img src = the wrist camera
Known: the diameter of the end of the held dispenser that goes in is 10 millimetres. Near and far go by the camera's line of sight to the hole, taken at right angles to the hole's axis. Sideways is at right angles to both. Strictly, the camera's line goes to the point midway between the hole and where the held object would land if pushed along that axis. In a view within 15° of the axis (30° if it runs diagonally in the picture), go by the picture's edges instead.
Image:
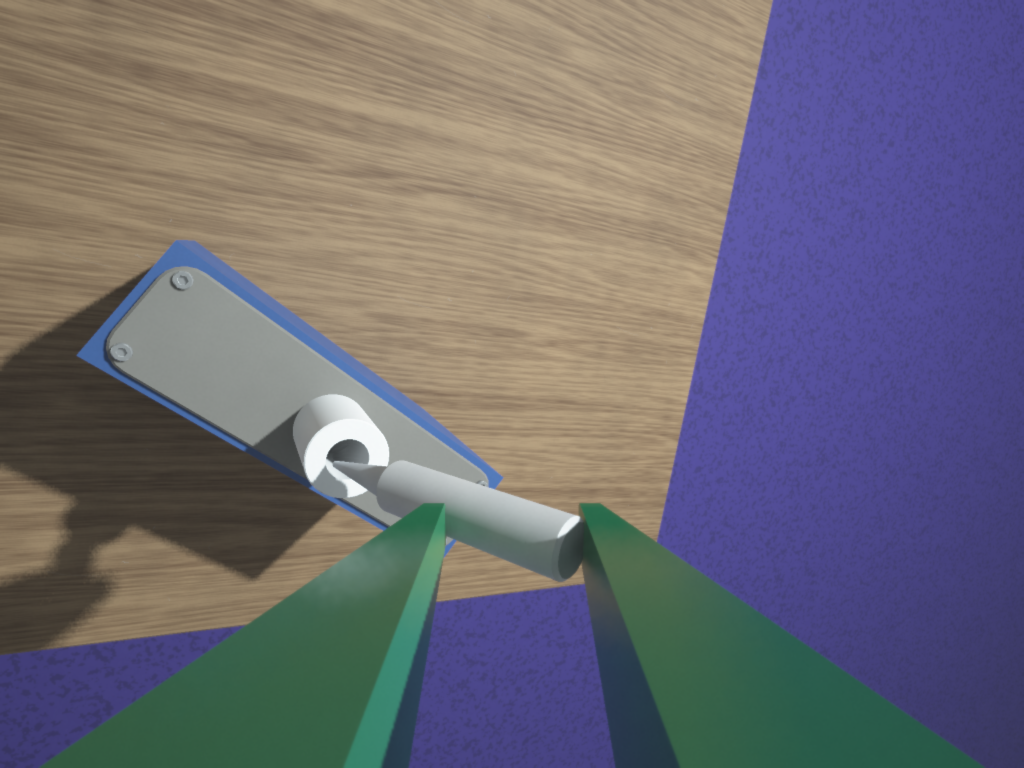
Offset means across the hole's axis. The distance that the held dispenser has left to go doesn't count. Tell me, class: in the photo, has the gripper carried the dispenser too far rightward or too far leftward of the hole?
It has carried it too far leftward.

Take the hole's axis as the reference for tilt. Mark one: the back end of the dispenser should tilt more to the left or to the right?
left

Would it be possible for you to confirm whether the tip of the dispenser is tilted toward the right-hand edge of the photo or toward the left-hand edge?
It is tilted toward the left-hand edge.

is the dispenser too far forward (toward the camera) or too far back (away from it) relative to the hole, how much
too far forward, 1.6 mm

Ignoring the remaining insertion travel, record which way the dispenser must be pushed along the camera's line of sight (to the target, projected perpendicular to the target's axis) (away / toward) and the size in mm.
Away, 1.6 mm

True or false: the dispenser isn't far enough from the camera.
True
